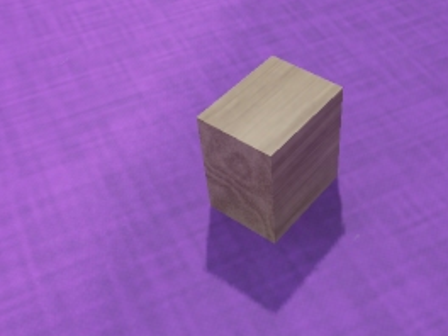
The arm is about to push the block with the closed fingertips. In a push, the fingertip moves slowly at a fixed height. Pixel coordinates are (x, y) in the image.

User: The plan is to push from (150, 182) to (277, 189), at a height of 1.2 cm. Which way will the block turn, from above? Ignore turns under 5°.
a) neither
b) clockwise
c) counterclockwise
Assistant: c
